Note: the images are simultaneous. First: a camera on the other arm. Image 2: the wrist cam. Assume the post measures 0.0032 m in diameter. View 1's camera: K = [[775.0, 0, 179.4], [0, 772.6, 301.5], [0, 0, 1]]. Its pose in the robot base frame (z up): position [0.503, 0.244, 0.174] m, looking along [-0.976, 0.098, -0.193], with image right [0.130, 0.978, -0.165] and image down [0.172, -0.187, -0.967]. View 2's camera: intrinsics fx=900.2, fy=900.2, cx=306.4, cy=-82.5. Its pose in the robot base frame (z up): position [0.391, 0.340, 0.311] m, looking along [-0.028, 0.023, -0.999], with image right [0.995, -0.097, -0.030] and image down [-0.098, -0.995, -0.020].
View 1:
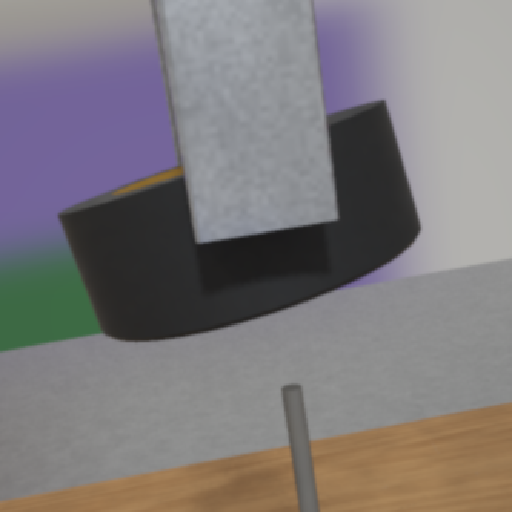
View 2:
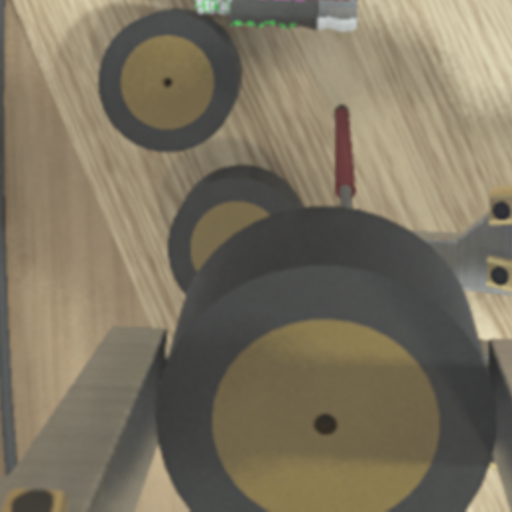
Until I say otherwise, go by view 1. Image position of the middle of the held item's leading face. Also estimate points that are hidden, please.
(257, 277)

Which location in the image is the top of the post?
(291, 387)

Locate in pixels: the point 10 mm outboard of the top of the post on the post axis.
(282, 327)

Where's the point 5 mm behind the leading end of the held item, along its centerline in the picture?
(247, 248)

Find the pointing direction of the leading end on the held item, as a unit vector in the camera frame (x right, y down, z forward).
[0.33, 0.92, 0.20]

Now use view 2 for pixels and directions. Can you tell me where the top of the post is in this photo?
(350, 291)

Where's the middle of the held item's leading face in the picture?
(325, 343)

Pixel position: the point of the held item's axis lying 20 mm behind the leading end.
(325, 423)

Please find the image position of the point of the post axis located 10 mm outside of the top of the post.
(351, 312)

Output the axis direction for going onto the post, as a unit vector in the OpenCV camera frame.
[0.03, 0.02, 1.00]

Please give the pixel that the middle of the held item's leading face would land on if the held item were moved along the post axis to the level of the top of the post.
(326, 302)

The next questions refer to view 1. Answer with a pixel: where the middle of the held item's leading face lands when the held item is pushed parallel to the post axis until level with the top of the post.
(272, 381)

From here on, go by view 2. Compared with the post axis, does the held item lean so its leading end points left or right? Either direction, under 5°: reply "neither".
neither

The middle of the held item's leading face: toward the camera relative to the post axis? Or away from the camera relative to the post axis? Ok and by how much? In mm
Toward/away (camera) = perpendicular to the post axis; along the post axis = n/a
Away, 2.2 mm

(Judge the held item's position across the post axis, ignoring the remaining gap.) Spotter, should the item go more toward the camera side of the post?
Yes

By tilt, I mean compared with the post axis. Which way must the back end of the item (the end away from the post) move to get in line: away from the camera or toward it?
Toward it

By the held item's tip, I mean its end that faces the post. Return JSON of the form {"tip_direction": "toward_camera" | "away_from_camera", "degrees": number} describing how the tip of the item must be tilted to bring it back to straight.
{"tip_direction": "away_from_camera", "degrees": 9.6}

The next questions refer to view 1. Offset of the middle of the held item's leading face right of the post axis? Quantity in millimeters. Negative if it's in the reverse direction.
-2.8

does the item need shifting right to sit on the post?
yes
